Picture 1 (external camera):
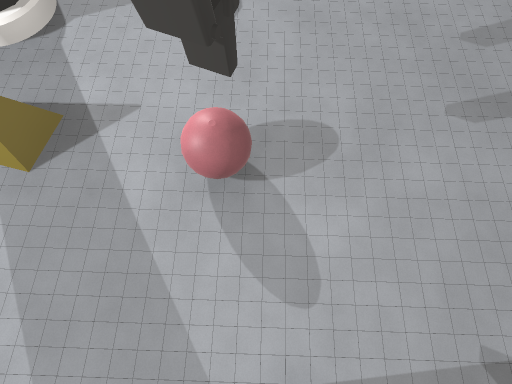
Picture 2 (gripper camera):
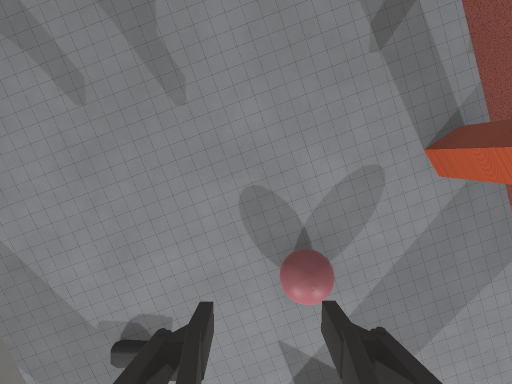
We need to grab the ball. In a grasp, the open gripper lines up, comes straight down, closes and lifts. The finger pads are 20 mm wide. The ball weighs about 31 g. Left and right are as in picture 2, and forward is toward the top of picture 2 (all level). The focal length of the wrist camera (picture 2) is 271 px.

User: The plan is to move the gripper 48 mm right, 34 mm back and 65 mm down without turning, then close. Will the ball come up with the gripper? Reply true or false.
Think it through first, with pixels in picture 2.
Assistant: Open fingertips: (280, 308) and (355, 308)
Their height above the table: 28 mm
Way in: clear.
The fingers overlap it by 11 mm from their tips.
They only catch its edge, so the first finger pushes it aside.
Answer: false
